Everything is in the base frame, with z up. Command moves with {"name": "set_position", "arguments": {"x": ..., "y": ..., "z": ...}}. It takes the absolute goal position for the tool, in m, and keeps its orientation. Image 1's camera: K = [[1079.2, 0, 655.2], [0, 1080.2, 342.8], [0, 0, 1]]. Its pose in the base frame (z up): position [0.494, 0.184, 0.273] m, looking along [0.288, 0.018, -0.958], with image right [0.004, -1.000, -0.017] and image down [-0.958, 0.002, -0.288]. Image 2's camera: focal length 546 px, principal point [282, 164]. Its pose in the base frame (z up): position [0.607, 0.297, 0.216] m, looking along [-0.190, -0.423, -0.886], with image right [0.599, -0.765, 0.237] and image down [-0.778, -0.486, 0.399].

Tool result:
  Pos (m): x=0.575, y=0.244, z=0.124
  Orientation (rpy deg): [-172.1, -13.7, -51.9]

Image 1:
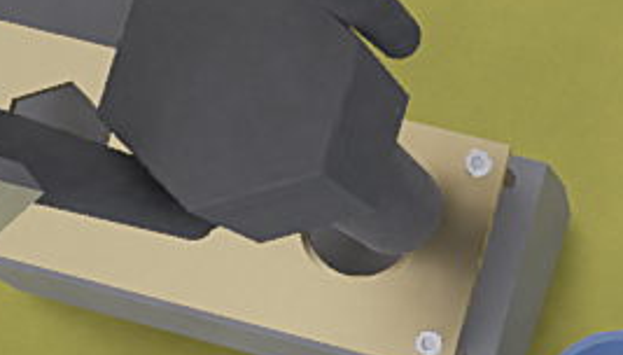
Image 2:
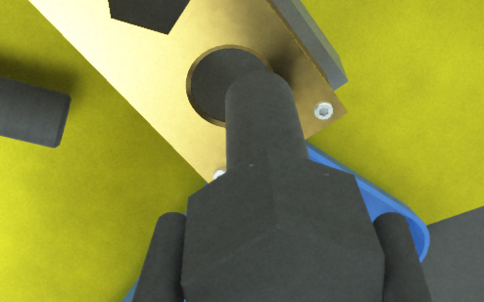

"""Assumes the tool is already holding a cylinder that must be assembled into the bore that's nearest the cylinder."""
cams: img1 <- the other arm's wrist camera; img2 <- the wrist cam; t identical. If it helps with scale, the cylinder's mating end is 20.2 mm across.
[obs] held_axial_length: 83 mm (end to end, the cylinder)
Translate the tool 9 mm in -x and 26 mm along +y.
{"name": "set_position", "arguments": {"x": 0.566, "y": 0.270, "z": 0.124}}
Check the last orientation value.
[-172.1, -13.7, -51.9]
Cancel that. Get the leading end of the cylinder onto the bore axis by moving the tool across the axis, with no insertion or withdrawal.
{"name": "set_position", "arguments": {"x": 0.573, "y": 0.252, "z": 0.123}}
